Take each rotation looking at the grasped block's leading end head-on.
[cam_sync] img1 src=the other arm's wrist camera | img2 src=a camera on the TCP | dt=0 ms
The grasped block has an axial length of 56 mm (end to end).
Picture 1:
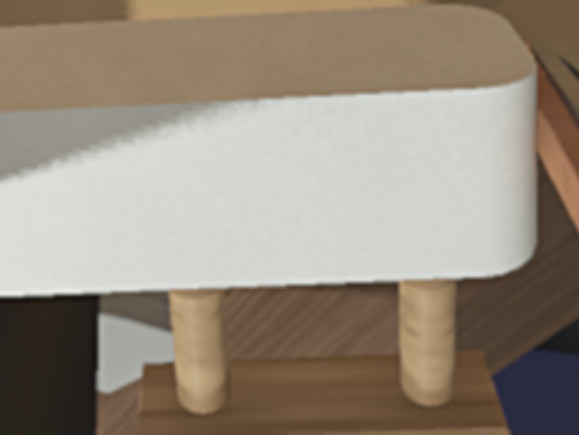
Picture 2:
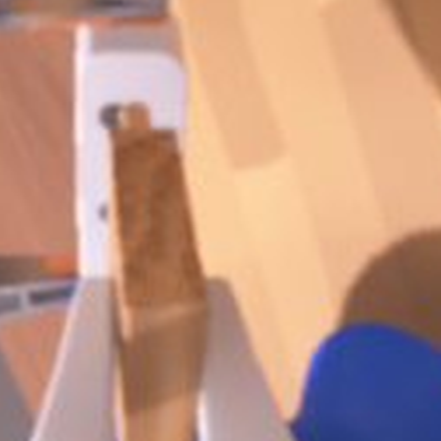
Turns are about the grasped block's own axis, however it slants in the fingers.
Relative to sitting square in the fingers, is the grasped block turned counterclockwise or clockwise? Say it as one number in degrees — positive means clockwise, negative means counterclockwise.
0

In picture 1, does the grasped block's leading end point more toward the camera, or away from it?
toward
